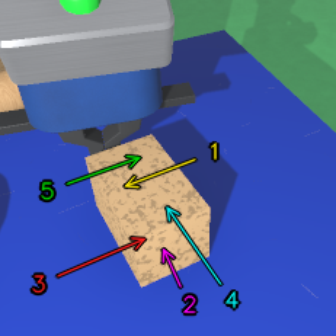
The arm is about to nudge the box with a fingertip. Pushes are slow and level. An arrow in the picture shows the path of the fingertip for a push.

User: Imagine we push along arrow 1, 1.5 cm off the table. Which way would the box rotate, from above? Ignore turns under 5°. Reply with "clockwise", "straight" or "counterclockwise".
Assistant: counterclockwise
